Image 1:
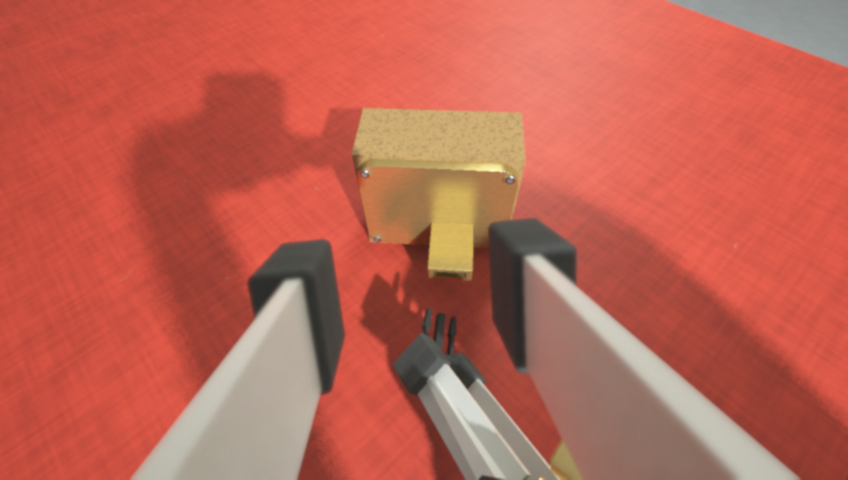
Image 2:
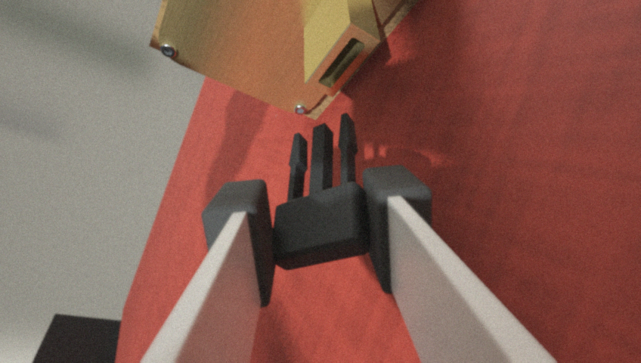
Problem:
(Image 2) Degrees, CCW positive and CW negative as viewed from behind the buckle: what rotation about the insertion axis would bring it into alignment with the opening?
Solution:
25°
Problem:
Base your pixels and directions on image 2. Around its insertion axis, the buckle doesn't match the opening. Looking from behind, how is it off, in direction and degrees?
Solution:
Clockwise by 25°
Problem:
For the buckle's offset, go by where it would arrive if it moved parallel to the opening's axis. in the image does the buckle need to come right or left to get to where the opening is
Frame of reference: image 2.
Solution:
right
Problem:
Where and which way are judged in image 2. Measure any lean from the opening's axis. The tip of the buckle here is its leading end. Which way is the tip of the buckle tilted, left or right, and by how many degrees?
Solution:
Right, 4 degrees
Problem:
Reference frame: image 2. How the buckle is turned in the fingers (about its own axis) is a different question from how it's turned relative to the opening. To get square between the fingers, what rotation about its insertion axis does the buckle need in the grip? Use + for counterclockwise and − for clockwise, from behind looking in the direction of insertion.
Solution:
-29°
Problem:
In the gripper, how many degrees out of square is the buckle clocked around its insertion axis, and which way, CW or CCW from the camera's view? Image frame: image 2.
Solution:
29° CCW
